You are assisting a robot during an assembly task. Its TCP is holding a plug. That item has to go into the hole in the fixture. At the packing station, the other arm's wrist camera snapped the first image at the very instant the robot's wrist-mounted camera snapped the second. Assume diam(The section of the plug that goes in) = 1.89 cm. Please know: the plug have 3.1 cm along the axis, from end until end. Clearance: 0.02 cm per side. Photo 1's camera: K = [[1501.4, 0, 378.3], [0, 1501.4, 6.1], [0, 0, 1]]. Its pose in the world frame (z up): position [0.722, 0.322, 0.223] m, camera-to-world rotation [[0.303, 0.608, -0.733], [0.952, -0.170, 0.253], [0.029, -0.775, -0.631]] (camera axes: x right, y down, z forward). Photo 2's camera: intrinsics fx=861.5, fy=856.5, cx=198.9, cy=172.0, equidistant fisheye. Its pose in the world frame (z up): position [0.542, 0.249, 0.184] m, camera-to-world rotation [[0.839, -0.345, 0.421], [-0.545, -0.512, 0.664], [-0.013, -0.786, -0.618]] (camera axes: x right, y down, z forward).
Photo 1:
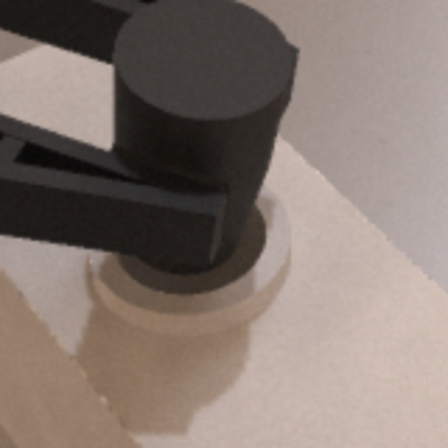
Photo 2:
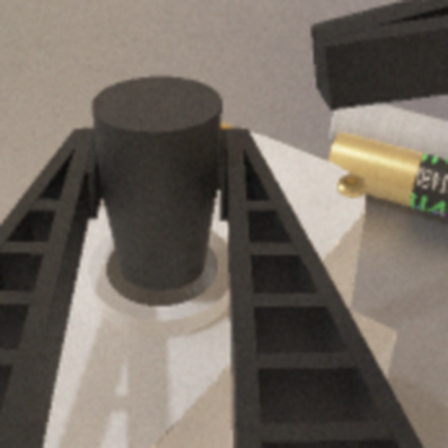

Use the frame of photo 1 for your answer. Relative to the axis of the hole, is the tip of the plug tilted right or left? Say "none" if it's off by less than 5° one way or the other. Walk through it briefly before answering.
Tip at (183,228)
30 mm back along its center line: (203,58)
If it were straight, that would be at (169,48)
The difference has a component of 33.8 px right
At about 8.91 px/mm, that's 33.8 / 8.91 = 3.8 mm
Its back end leans asin(3.8 / 30) = 7° that way, so its tip points left
So: Left
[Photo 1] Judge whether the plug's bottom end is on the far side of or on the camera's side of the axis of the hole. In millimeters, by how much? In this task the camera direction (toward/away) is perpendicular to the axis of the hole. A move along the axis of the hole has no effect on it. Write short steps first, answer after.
Photo 1: tip at (183,228), hole at (190,235)
Photo 2: tip at (162,264), hole at (161,266)
Let g be the gap along the axis, d the offset away from photo 1's camera, and s the offset to the right in photo 1
s ≈ -0.8 mm
In photo 1 it looks 1.0 mm out along the axis: 0.67 g + 0.74 d = 1.0
In photo 2 it looks 0.3 mm out along the axis: 0.72 g - 0.24 d + 0.66 s = 0.3
Solving: g = 1.2 mm, d = 0.2 mm
So: 0.2 mm to the far side
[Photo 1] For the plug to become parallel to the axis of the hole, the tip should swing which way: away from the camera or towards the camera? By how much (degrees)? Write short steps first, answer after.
If it were straight, the plug would be seen about 43° from end-on
It's seen about 39° from end-on
Its back end leans 43 - 39 = 4° towards the camera, so its tip points away from the camera
So: 4° towards
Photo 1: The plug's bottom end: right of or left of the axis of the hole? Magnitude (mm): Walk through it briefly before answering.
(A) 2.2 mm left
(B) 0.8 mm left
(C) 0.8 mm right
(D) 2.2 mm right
Tip at (183,228), hole at (190,235)
Gap along the axis ≈ 1.2 mm
Pushed straight in, it lands at (183,234)
Its miss has a component of 6.6 px left
Scale that way ≈ 7.98 px/mm
Offset = 6.6 / 7.98 = 0.8 mm
So: B
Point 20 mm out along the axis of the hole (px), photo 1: (181,120)
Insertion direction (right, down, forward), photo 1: [-0.03, 0.78, 0.63]
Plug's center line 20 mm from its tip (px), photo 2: (158,162)
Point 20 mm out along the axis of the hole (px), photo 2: (156,175)
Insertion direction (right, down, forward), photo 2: [0.01, 0.79, 0.62]
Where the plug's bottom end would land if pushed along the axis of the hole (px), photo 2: (162,269)
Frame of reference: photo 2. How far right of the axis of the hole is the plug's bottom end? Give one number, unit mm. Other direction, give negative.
+0.1
